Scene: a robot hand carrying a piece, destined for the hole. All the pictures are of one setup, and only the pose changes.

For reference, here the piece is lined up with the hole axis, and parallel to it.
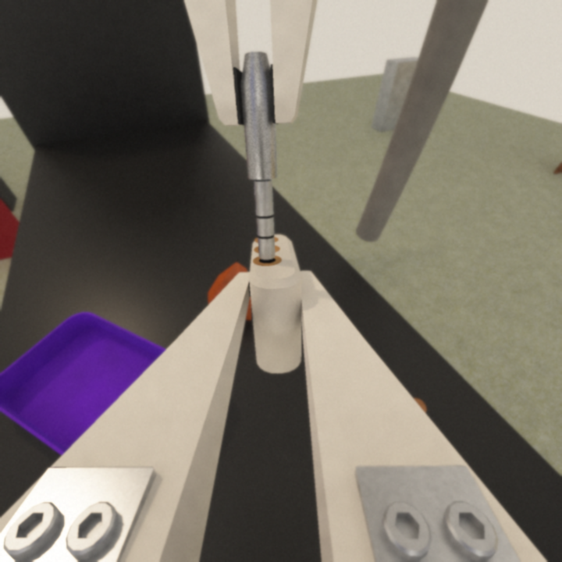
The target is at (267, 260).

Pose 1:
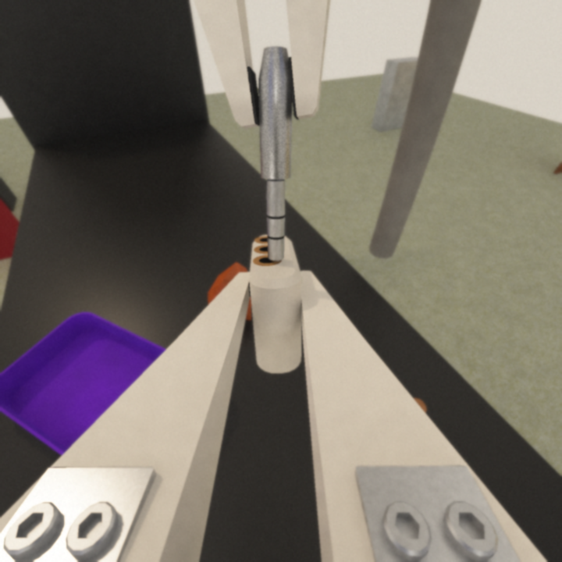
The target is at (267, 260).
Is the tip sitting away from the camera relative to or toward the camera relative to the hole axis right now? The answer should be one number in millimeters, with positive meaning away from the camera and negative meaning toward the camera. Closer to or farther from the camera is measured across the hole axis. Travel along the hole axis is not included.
-1.9
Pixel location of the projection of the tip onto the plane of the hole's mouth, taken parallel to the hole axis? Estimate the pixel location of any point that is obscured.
(276, 261)

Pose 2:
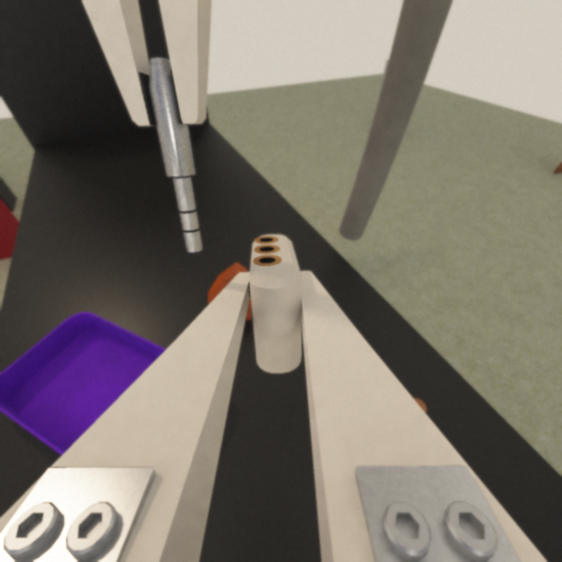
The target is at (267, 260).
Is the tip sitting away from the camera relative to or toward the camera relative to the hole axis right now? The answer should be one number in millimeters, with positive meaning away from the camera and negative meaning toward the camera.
13.5
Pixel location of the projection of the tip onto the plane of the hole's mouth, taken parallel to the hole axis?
(195, 255)
